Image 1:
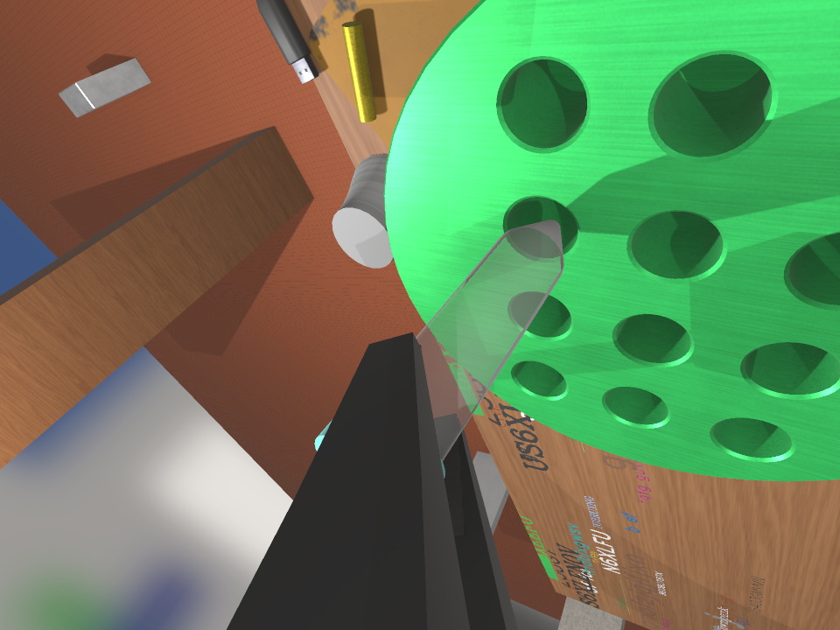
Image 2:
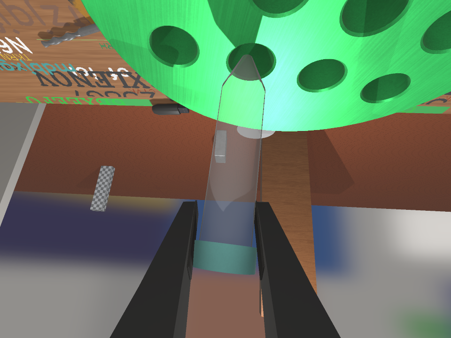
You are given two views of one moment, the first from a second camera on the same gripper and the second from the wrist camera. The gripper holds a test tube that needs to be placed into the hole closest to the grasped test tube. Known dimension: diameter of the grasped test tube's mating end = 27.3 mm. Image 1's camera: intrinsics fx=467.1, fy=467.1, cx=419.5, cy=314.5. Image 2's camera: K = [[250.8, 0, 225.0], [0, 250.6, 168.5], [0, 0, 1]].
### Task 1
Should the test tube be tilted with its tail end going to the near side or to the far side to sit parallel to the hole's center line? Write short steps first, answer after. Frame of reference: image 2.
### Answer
Tip at (247, 58)
50 mm back along its center line: (239, 127)
If it were straight, that would be at (244, 124)
The difference has a component of 2.7 px to the far side
At about 0.89 px/mm, that's 2.7 / 0.89 = 3.0 mm
Its tail end leans asin(3.0 / 50) = 3° that way, so its tip points to the near side
So: near side
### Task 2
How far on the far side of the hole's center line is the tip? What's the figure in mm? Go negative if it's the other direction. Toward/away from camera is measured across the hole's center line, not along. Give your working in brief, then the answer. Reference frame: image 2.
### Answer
Image 2: tip at (247, 58), hole at (250, 63)
Image 1: tip at (552, 226), hole at (540, 230)
Let g be the gap along the axis, d the offset away from image 2's camera, and s the offset to the right in image 2
s ≈ -2.5 mm
In image 2 it looks -3.2 mm out along the axis: 0.72 g + 0.69 d + 0.01 s = -3.2
In image 1 it looks 3.5 mm across the axis (right is positive): -0.79 d + 0.61 s = 3.5
Solving: g = 1.7 mm, d = -6.4 mm
So: -6.4
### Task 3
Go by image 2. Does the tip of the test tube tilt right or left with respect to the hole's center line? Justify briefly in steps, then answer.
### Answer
Tip at (247, 58)
50 mm back along its center line: (239, 127)
If it were straight, that would be at (244, 124)
The difference has a component of 5.8 px left
At about 1.71 px/mm, that's 5.8 / 1.71 = 3.4 mm
Its tail end leans asin(3.4 / 50) = 4° that way, so its tip points right
So: right
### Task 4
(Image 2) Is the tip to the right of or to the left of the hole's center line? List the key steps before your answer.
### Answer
Tip at (247, 58), hole at (250, 63)
Gap along the axis ≈ 1.7 mm
Pushed straight in, it lands at (247, 56)
Its miss has a component of 3.8 px left
Scale that way ≈ 1.51 px/mm
Offset = 3.8 / 1.51 = 2.5 mm
So: left
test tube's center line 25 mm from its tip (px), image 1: (528, 259)
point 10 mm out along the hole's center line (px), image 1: (532, 244)
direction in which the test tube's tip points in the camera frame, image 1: [0.53, -0.61, 0.59]
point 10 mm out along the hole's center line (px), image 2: (250, 75)
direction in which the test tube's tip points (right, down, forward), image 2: [0.12, -0.95, 0.30]
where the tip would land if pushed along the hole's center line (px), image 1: (553, 224)
